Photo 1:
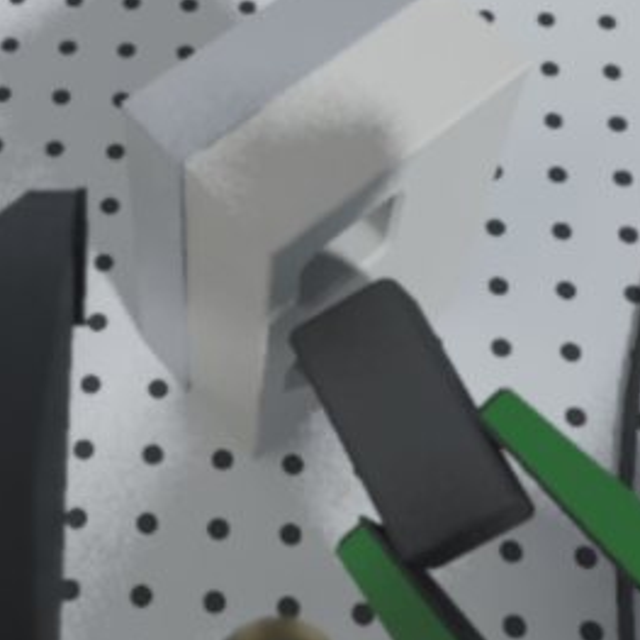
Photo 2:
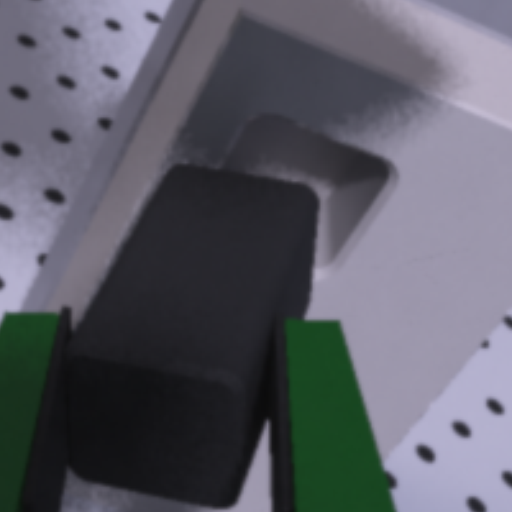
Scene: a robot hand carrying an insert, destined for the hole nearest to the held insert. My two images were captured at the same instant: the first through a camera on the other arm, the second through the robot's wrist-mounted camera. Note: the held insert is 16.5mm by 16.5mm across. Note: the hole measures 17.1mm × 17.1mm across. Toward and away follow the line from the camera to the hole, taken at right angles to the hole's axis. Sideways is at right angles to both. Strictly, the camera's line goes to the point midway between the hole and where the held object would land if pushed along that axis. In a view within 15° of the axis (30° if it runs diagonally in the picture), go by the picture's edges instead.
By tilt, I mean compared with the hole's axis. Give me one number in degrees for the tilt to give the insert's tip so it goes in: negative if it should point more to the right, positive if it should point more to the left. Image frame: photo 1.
+14°
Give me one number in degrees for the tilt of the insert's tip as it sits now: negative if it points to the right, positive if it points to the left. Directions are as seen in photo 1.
-14°
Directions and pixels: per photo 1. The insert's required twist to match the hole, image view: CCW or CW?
CW
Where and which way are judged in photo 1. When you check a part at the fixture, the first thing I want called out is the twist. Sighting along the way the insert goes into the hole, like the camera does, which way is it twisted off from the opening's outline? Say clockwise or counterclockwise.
counterclockwise
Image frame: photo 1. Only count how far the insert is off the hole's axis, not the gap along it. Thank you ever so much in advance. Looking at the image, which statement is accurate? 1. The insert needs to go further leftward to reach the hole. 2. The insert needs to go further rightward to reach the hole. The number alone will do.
2
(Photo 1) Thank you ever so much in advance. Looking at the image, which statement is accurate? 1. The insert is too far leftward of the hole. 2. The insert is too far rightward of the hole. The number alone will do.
1
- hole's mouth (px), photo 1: (349, 255)
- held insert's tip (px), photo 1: (351, 316)
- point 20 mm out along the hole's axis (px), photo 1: (452, 361)
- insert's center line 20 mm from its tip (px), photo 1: (422, 446)
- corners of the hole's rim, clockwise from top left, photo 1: (306, 262), (402, 191), (389, 249), (299, 317)
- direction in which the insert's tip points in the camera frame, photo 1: [-0.38, -0.78, 0.50]
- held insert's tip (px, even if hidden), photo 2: (240, 236)
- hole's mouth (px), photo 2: (291, 200)
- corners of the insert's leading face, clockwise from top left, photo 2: (173, 164), (315, 187), (304, 305), (172, 281)
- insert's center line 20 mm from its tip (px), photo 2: (189, 347)
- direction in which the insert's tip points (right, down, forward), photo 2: [0.26, -0.60, 0.76]
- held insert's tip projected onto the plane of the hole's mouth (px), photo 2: (241, 200)
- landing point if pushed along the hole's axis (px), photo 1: (320, 283)
